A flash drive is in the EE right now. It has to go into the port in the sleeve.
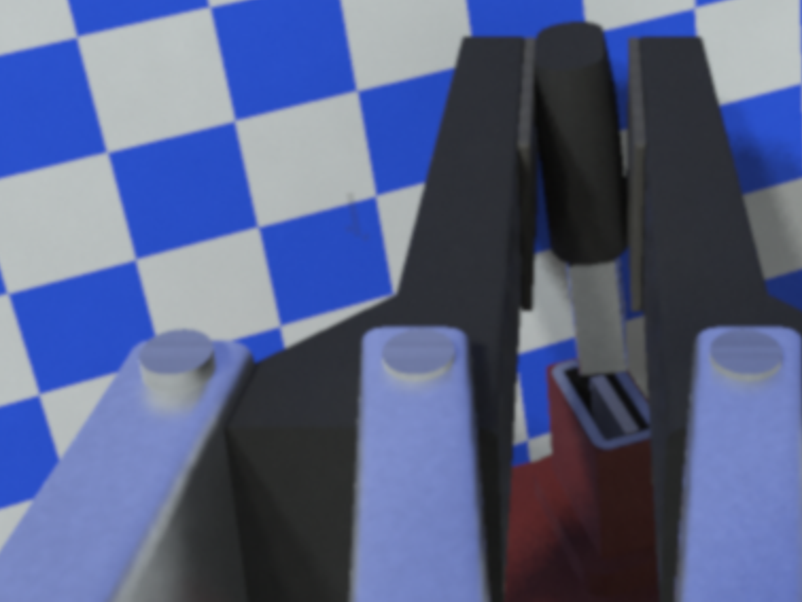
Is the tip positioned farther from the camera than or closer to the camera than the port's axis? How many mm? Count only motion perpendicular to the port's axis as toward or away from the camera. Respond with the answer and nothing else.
0 mm

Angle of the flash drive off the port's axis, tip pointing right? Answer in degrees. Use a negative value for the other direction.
3.3

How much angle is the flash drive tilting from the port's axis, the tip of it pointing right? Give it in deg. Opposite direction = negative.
3.3

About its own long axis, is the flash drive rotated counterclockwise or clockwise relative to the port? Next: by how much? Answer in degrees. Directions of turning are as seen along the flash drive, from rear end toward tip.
20.3° clockwise

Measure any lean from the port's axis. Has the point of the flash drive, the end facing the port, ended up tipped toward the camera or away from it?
Toward the camera

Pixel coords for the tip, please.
(603, 340)

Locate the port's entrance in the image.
(605, 399)

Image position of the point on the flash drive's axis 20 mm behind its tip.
(582, 154)

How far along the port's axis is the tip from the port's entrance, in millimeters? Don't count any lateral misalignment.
7 mm

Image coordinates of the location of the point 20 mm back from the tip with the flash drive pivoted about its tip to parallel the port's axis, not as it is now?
(594, 160)

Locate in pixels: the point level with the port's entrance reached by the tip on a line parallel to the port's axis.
(605, 398)
